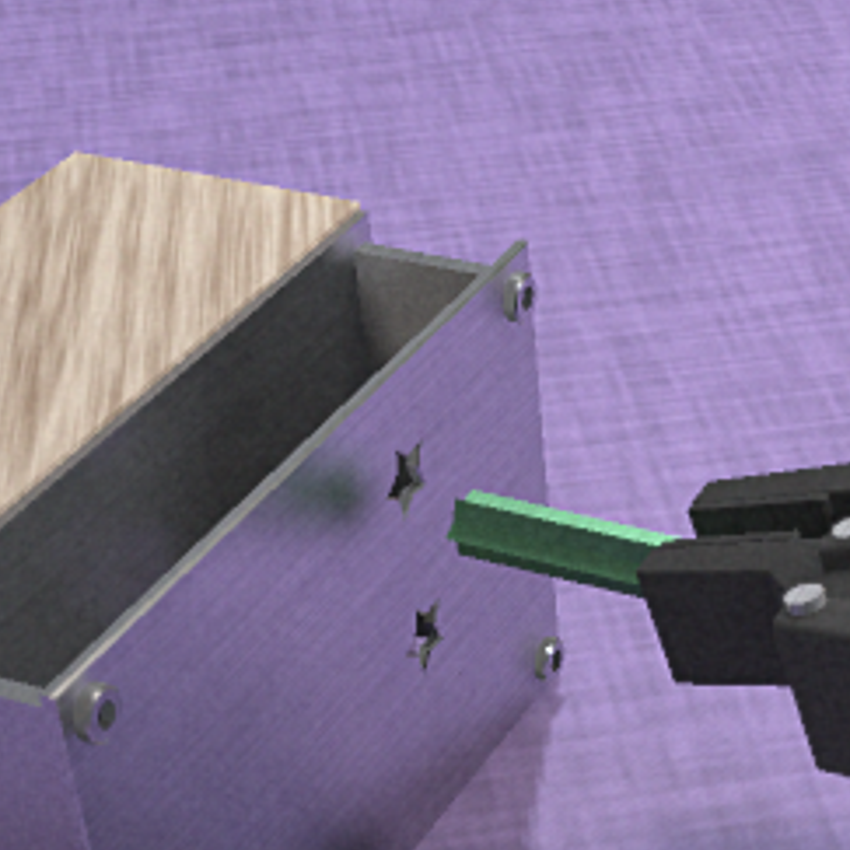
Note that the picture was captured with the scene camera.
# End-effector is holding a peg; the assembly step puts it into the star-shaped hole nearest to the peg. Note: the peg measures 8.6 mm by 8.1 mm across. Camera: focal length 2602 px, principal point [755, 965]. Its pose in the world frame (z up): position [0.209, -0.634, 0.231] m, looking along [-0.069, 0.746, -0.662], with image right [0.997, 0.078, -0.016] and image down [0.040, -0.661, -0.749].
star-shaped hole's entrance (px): [407, 478]
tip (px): [461, 521]
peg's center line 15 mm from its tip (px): [566, 546]
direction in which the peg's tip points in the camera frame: [-0.93, -0.26, 0.26]
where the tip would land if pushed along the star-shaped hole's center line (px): [409, 510]
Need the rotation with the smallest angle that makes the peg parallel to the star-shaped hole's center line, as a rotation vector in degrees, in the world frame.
[-1, -2, -1]
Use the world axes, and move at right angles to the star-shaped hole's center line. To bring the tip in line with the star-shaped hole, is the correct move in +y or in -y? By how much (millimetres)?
0.3 mm +y
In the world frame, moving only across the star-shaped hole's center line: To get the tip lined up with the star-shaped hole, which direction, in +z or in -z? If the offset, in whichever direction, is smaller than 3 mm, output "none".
+z
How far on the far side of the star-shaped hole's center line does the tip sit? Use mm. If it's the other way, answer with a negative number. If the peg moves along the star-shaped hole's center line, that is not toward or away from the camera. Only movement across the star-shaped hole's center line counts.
2.3
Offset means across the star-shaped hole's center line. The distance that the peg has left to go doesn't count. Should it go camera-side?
Yes.
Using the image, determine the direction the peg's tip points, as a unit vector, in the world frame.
[-0.96, 0.29, 0.04]
